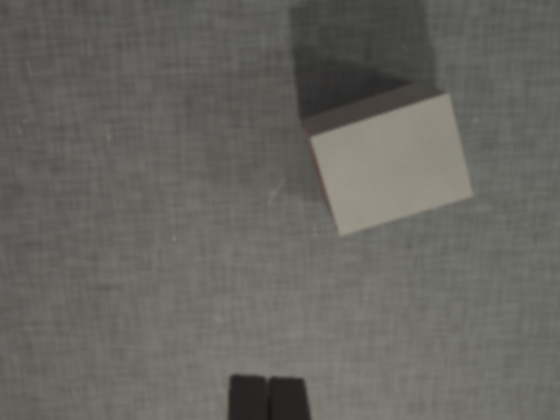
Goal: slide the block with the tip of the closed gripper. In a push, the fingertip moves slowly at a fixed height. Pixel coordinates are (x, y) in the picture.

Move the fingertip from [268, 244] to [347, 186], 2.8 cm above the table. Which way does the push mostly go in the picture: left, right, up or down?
right

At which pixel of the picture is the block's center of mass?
[379, 155]

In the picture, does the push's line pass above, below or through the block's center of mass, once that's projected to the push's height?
Through it

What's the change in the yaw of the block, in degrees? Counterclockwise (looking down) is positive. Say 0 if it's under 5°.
0
